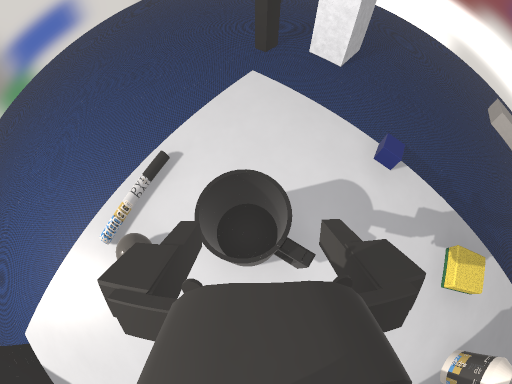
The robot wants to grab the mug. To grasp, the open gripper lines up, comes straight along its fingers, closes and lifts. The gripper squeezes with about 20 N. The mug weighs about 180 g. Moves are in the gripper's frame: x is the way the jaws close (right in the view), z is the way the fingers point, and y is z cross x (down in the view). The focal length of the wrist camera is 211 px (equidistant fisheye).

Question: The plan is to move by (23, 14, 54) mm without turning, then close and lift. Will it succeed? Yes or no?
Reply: Yes

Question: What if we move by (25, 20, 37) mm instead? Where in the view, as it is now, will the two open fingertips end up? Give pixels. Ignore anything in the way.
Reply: (249, 237) and (334, 234)

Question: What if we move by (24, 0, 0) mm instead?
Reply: (244, 234) and (358, 229)

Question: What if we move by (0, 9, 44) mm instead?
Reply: (216, 220) and (303, 219)

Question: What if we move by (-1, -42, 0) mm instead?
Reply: (192, 155) and (322, 154)
